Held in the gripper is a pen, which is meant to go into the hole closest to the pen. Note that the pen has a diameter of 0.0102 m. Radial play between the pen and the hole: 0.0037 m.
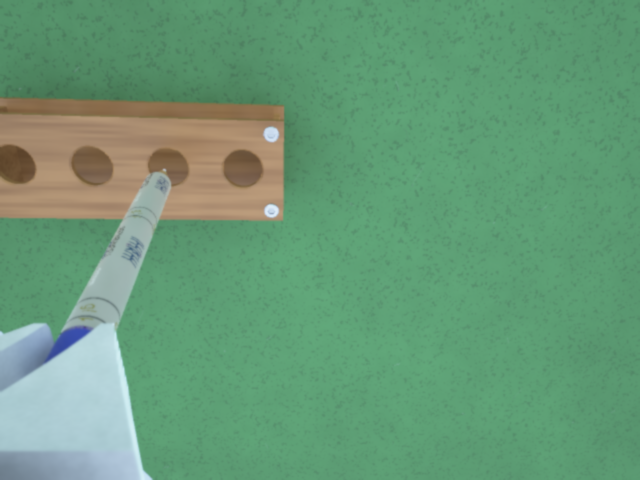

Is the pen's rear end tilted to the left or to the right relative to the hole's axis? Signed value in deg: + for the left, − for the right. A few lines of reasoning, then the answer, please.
Leading end at (164, 170)
50 mm back along its center line: (144, 213)
If it were straight, that would be at (132, 214)
The difference has a component of 11.7 px to the right
At about 2.96 px/mm, that's 11.7 / 2.96 = 4.0 mm
Its rear end leans asin(4.0 / 50) = 5° that way, so its leading end points to the left
So: -5

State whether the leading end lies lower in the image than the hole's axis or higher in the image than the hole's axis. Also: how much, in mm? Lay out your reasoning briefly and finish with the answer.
Leading end at (164, 170), hole at (168, 168)
Gap along the axis ≈ 6.3 mm
Pushed straight in, it lands at (167, 165)
Its miss has a component of 2.4 px toward the top of the picture
Scale that way ≈ 2.18 px/mm
Offset = 2.4 / 2.18 = 1.1 mm
So: 1.1 mm higher
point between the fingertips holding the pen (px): (83, 353)
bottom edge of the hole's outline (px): (170, 187)
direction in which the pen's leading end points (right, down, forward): [-0.14, -0.42, 0.89]
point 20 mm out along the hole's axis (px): (157, 183)
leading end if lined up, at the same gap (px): (164, 172)
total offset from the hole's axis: 1.1 mm
